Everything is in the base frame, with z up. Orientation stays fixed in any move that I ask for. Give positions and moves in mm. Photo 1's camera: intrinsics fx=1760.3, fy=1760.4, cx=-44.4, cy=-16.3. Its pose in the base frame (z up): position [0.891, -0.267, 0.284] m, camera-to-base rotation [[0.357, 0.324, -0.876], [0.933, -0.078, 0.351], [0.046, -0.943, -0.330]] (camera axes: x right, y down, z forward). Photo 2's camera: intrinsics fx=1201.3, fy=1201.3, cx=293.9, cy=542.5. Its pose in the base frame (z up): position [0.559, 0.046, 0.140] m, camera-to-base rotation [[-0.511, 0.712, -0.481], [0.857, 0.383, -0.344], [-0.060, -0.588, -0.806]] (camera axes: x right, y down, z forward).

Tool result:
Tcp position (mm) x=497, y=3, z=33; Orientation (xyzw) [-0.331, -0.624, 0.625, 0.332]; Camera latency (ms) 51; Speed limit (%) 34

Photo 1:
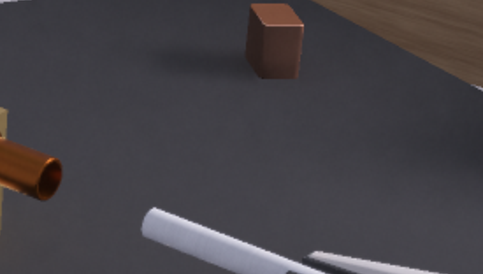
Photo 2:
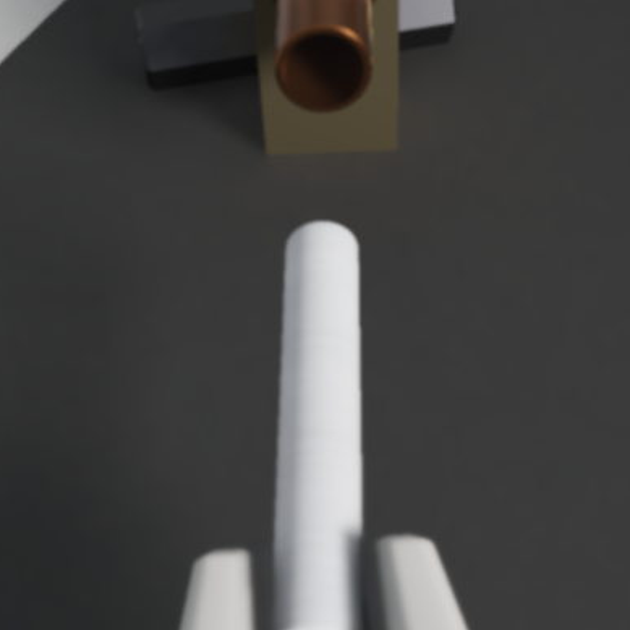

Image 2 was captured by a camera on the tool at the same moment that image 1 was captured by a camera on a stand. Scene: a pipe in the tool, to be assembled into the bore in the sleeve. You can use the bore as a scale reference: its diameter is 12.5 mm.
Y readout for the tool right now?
3 mm
